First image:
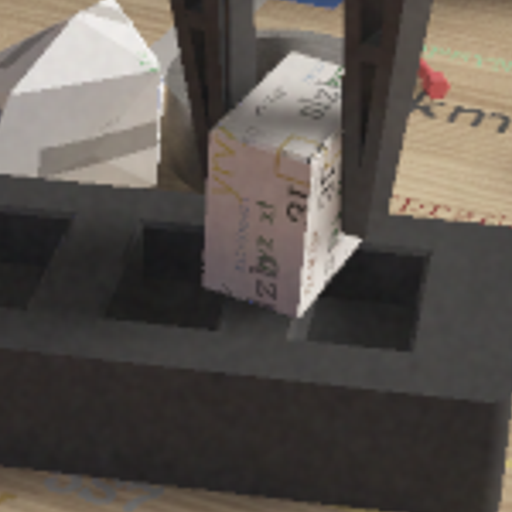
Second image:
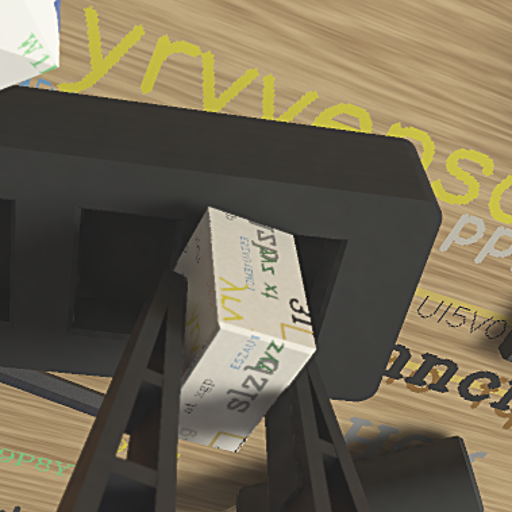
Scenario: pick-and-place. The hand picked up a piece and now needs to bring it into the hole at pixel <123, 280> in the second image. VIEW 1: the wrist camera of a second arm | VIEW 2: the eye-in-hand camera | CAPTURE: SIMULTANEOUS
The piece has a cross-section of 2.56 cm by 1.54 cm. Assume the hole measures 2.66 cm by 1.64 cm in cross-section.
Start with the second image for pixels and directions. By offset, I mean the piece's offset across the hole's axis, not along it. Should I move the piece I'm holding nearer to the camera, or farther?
I should move it farther.

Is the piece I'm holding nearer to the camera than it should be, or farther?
It's nearer than it should be.

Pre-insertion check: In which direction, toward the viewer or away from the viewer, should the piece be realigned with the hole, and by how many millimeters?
Away from the viewer, 3 mm

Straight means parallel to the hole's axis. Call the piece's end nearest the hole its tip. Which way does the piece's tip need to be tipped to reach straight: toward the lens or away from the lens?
Away from the lens, by 4°.

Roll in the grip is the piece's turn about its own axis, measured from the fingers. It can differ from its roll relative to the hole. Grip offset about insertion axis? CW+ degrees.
-3°

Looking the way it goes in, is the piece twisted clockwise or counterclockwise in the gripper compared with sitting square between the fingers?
It's twisted counterclockwise in the gripper.

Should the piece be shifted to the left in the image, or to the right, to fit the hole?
It should be shifted to the left.

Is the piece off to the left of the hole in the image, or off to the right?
It's off to the right.

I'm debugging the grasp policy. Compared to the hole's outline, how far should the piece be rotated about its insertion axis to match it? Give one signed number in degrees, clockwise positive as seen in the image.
-16°

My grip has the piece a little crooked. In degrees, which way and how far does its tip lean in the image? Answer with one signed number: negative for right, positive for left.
3°

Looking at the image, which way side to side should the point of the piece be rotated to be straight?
Right

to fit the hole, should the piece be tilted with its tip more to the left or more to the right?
right
